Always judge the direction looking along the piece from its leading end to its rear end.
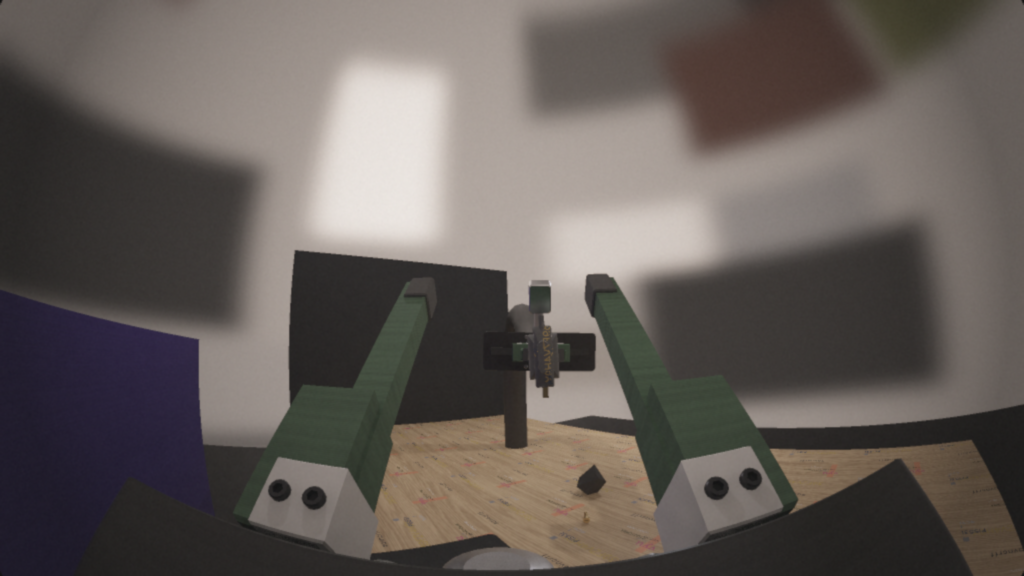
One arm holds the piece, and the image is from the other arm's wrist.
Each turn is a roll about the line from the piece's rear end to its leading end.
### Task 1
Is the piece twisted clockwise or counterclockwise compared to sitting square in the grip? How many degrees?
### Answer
4° counterclockwise
